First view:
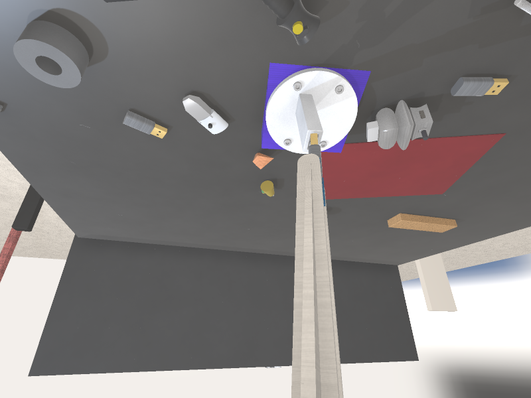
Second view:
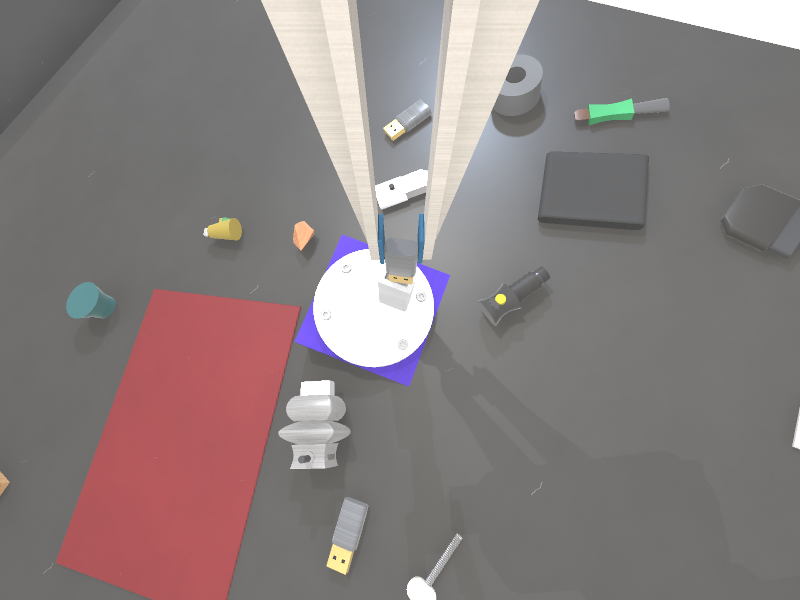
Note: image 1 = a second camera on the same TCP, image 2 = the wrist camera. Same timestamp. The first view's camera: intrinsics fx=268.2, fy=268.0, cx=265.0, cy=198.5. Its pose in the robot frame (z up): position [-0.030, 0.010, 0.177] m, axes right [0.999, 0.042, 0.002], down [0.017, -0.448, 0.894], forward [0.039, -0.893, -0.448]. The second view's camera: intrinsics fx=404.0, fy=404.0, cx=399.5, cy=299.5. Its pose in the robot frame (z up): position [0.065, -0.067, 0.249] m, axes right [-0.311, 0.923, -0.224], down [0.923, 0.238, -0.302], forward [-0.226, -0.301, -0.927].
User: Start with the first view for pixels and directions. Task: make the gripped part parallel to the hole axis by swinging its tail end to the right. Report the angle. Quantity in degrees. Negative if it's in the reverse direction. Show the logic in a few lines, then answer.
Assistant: Tip at [313, 140]
10 mm back along its center line: [314, 150]
If it were straight, that would be at [316, 149]
The difference has a component of 2.0 px to the left
At about 1.6 px/mm, that's 2.0 / 1.6 = 1.2 mm
Its tail end leans asin(1.2 / 10) = 7° that way, so its tip points to the right
Answer: 7
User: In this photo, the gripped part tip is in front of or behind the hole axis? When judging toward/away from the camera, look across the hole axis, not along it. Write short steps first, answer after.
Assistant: The first view: tip at [313, 140], hole at [312, 142]
The second view: tip at [401, 278], hole at [397, 278]
Let g be the gap along the axis, d the offset away from the first view's camera, and s the offset to the right in the first view
s ≈ 0.8 mm
In the first view it looks -0.8 mm out along the axis: 0.6 g + 0.8 d = -0.8
In the second view it looks 2.0 mm across the axis (right is positive): -0.99 d + 0.15 s = 2.0
Solving: g = 1.2 mm, d = -1.9 mm
Answer: in front
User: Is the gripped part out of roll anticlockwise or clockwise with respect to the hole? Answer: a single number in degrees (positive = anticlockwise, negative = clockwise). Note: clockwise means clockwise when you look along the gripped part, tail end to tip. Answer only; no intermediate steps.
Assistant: 12
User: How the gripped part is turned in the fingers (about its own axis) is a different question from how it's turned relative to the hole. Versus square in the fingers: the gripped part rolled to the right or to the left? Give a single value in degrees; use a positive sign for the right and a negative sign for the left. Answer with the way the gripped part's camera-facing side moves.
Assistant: 9
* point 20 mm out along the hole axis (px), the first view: [317, 160]
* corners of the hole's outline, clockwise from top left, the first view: [311, 133], [318, 134], [314, 149], [307, 149]
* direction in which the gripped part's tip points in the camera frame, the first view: [0.08, -0.78, 0.62]
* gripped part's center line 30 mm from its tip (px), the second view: [401, 252]
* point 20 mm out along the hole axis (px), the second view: [398, 266]
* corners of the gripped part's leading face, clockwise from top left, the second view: [390, 273], [413, 276], [412, 284], [388, 281]
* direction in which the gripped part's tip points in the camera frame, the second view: [0.00, 0.33, 0.94]
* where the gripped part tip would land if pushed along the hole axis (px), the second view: [401, 279]
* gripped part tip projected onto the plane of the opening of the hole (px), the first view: [313, 139]
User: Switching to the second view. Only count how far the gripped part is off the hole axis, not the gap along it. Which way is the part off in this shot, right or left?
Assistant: It's off to the right.
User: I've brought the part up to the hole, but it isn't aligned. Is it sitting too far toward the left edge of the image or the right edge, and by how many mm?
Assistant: The right edge, 2.0 mm
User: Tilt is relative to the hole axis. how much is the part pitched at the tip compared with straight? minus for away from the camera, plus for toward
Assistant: +7°
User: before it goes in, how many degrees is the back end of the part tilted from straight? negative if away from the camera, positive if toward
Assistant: -7°
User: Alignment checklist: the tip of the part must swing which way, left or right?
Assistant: left
